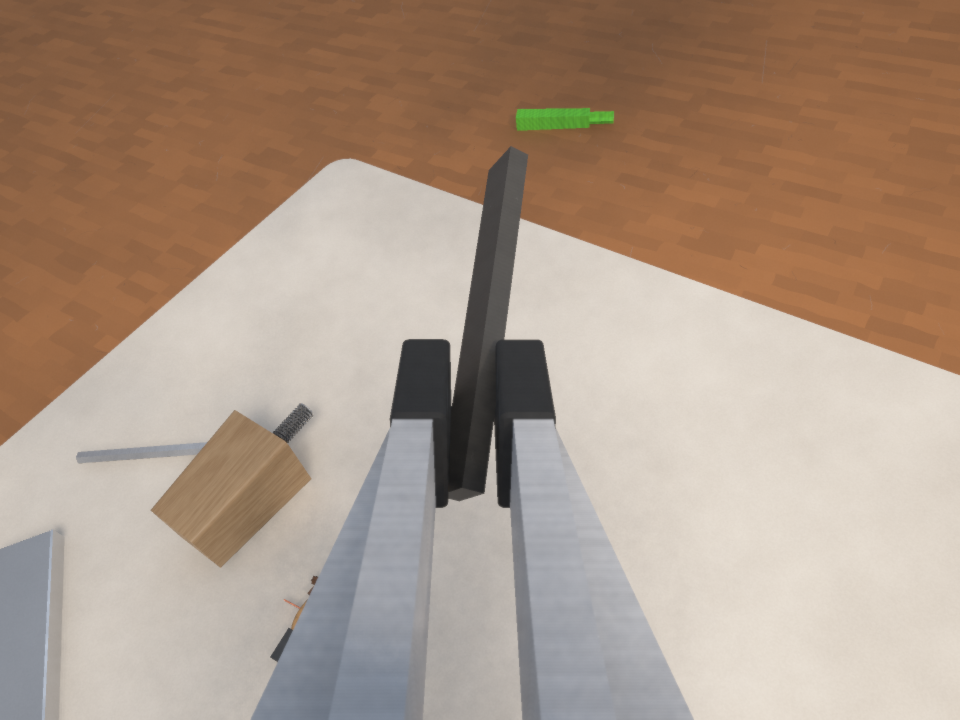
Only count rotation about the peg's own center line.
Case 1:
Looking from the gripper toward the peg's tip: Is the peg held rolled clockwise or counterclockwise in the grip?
Clockwise
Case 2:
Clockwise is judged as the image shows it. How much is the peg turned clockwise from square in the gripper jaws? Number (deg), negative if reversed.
28
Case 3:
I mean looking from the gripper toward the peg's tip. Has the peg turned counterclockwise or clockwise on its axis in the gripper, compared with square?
Clockwise
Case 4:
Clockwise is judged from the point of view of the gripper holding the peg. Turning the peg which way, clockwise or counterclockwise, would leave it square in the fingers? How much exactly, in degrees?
Counterclockwise, 28°
